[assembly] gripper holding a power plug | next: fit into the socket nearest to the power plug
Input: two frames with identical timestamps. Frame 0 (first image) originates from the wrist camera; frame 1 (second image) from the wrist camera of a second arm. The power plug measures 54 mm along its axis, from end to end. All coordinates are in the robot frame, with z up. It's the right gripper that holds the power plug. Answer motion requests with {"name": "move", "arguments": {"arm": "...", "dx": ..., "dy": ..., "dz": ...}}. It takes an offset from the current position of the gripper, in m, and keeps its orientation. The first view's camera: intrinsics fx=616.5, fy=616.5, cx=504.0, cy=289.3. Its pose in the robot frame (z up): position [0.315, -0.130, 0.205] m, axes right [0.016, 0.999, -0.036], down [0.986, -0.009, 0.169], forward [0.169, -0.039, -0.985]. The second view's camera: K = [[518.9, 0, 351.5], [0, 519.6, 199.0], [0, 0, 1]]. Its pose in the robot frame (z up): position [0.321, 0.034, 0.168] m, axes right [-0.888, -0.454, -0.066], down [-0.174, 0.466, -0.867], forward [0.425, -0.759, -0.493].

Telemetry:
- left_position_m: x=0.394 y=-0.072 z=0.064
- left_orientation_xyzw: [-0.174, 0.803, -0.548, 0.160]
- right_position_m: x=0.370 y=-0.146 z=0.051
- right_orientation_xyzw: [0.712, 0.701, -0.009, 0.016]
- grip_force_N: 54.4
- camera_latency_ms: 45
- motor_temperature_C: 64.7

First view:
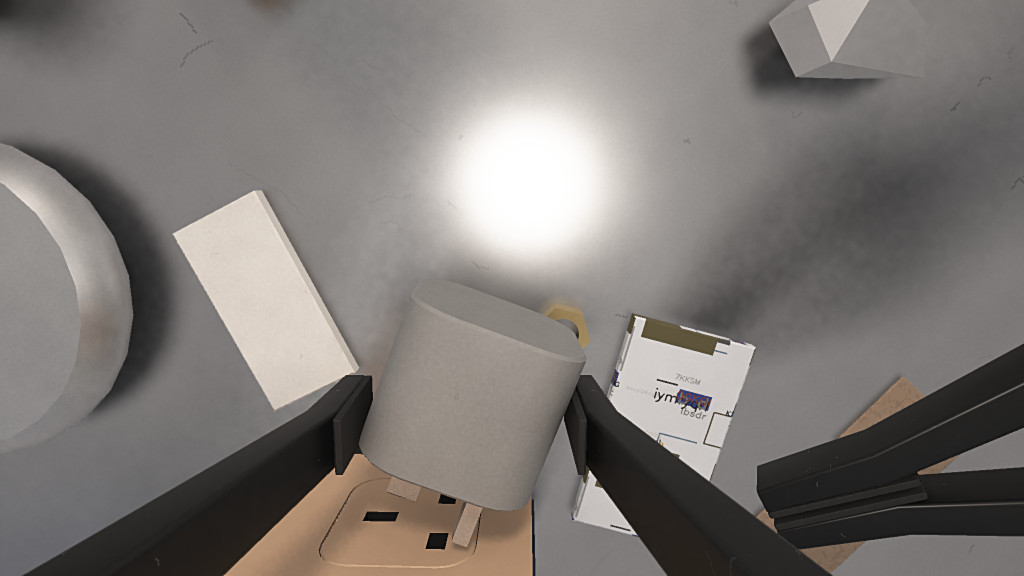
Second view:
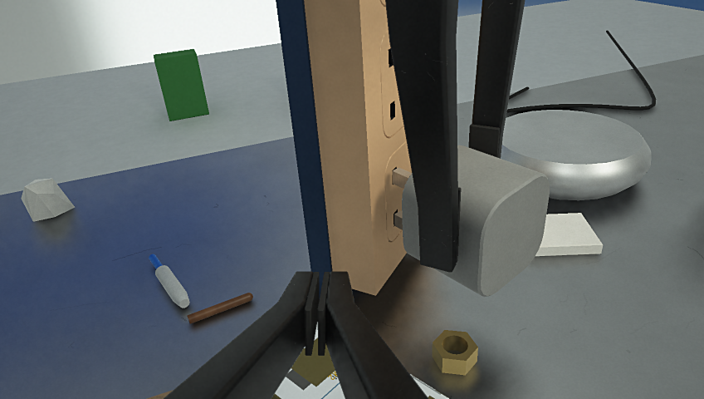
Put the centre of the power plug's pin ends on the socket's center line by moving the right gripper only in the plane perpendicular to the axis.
{"name": "move", "arguments": {"arm": "right", "dx": 0.000, "dy": -0.006, "dz": -0.004}}
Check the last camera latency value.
45 ms
